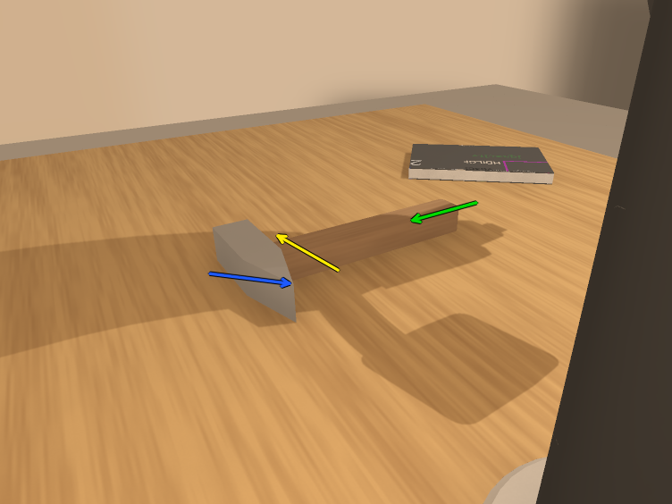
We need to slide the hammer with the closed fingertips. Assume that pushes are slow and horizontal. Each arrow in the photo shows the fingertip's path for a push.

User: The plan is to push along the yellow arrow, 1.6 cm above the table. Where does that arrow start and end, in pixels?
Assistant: From (338, 270) to (278, 235)

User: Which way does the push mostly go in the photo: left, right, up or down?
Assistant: left

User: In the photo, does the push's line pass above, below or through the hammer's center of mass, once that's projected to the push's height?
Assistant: Above it

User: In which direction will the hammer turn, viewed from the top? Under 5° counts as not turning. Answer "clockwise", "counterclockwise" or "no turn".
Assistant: counterclockwise
